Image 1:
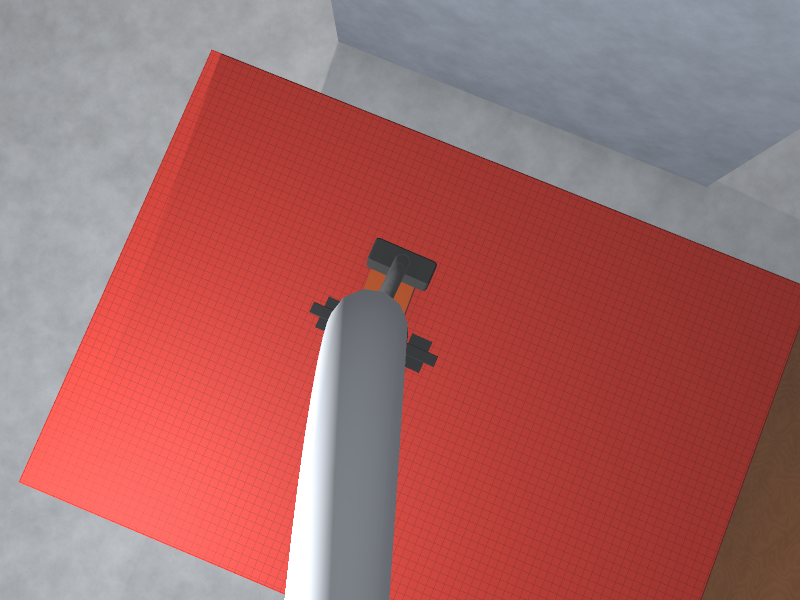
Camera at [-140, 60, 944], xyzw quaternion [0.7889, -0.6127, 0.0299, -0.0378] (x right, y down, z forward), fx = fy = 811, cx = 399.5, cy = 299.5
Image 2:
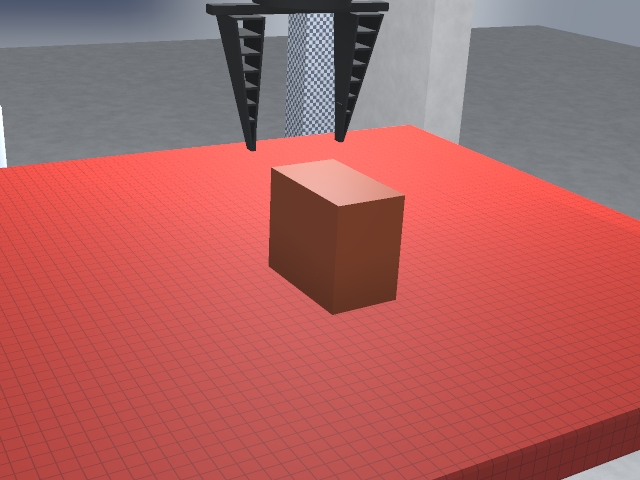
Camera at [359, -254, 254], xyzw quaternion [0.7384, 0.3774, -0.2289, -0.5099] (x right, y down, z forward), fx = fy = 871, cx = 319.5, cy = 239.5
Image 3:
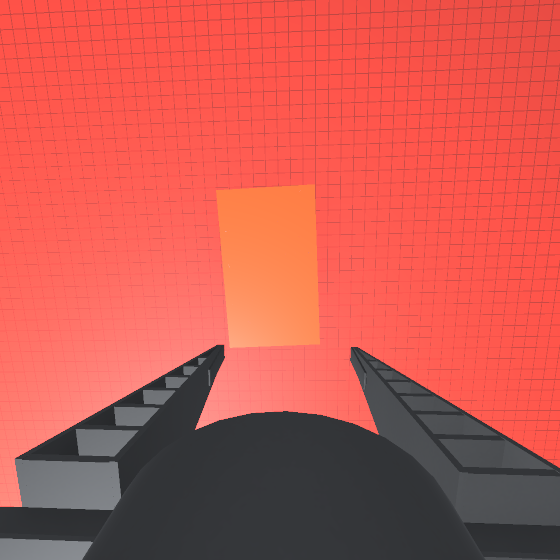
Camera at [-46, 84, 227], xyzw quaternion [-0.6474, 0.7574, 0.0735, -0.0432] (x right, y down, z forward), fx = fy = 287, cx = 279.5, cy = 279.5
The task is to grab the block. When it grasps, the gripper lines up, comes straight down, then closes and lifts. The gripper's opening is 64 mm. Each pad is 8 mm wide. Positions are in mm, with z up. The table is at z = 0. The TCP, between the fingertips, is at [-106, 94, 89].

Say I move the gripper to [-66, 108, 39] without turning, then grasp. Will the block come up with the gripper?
No

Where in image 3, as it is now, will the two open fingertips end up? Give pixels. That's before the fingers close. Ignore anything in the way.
[209, 266] and [305, 267]

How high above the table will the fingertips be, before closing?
39 mm

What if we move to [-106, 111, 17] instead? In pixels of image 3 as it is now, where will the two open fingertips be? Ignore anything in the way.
[223, 315] and [307, 317]

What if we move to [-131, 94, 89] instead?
[233, 395] and [356, 398]

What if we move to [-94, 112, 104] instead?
[173, 344] and [313, 347]

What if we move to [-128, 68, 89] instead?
[281, 384] and [406, 386]

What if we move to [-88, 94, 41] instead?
[235, 296] and [331, 297]

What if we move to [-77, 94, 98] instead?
[208, 300] and [346, 302]

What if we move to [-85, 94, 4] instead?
[243, 282] and [324, 283]
